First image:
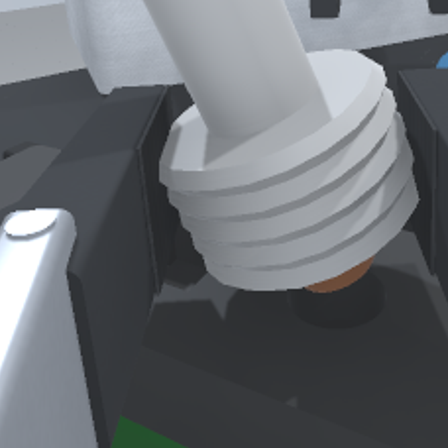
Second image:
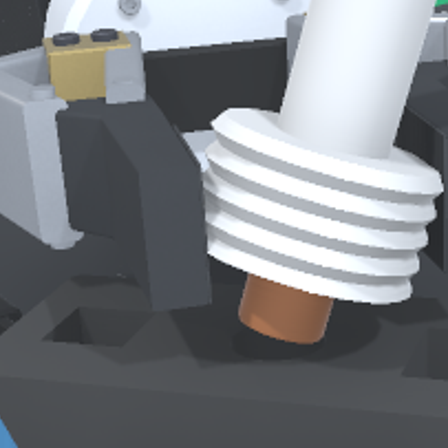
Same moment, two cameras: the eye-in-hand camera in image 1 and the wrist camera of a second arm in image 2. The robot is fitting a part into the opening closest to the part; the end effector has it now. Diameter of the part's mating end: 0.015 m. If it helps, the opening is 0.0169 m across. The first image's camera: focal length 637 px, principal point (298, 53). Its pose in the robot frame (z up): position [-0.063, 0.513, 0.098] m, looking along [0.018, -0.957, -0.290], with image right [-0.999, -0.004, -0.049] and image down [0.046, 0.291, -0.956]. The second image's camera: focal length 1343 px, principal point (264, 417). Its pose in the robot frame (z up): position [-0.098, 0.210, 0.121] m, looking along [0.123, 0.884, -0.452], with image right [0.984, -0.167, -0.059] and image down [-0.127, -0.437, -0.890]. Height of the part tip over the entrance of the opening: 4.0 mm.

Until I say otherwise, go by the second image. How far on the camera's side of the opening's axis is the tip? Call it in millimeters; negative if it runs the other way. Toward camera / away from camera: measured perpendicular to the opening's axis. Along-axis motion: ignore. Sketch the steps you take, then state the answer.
The second image: tip at (279, 326), opening at (278, 340)
The first image: tip at (335, 261), opening at (336, 294)
Let g be the gap along the axis, d the offset away from the second image's camera, and s the offset to the right in the second image
s ≈ 0.4 mm
In the second image it looks 2.3 mm out along the axis: 0.92 g + 0.4 d = 2.3
In the first image it looks 5.4 mm out along the axis: 0.79 g - 0.61 d + 0.08 s = 5.4
Solving: g = 4.0 mm, d = -3.6 mm
Answer: 3.6

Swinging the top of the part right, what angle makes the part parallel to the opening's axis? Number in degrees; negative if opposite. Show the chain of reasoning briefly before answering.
Tip at (279, 326)
50 mm back along its center line: (363, 32)
If it were straight, that would be at (262, 26)
The difference has a component of 102.4 px right
At about 6.45 px/mm, that's 102.4 / 6.45 = 15.9 mm
Its top leans asin(15.9 / 50) = 19° that way, so its tip points left
Answer: -19

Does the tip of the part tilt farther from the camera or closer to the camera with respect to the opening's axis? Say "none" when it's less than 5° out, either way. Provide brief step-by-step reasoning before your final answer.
If it were straight, the part would be seen about 67° from end-on
It's seen about 74° from end-on
Its top leans 74 - 67 = 7° farther from the camera, so its tip points closer to the camera
Answer: Closer

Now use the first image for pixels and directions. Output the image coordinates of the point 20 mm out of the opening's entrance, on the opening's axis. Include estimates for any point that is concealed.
(333, 189)

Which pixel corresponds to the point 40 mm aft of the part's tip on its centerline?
(243, 62)

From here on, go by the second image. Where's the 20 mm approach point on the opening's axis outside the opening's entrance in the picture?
(271, 230)

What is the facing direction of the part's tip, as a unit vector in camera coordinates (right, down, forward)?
[-0.26, 0.90, 0.34]

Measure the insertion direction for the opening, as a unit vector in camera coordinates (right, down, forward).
[0.06, 0.89, 0.45]

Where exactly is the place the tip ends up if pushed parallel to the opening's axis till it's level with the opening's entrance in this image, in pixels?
(281, 348)

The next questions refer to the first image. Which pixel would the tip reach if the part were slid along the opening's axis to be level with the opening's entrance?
(336, 281)

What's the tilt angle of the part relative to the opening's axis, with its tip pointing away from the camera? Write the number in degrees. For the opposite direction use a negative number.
4

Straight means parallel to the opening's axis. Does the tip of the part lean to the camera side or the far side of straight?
It leans to the far side, by 4°.
